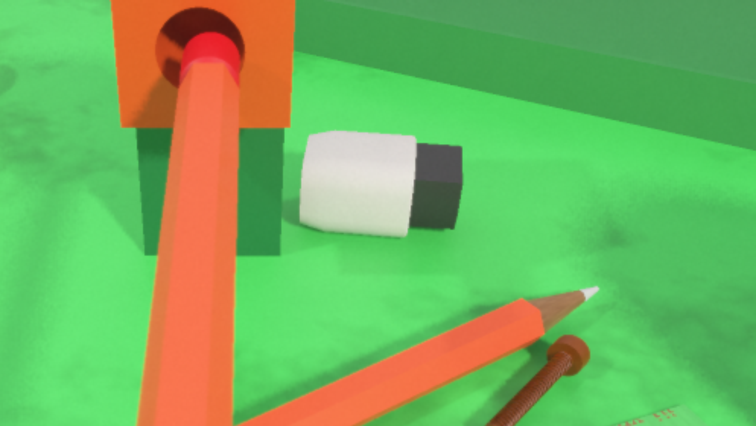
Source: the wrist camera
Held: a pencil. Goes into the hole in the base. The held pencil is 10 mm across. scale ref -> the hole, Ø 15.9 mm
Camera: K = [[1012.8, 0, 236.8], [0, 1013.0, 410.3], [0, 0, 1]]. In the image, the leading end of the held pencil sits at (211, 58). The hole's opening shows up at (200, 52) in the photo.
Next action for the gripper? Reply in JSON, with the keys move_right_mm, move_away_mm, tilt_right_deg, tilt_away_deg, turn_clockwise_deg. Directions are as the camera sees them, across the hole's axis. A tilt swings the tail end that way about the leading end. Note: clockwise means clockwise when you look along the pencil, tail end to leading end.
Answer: {"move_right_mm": -2.0, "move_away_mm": 0.0, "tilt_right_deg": 0, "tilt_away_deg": 0, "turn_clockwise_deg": 0}

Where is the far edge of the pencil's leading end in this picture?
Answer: (209, 80)

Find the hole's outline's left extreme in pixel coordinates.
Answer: (155, 48)

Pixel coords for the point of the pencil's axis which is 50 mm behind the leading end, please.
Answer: (200, 206)

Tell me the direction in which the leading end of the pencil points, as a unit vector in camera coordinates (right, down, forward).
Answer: [0.01, -0.67, 0.75]

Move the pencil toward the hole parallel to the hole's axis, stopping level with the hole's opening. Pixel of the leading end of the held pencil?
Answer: (211, 53)

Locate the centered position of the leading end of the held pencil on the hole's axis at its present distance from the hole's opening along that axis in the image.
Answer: (199, 57)

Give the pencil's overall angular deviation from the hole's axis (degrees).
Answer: 0°
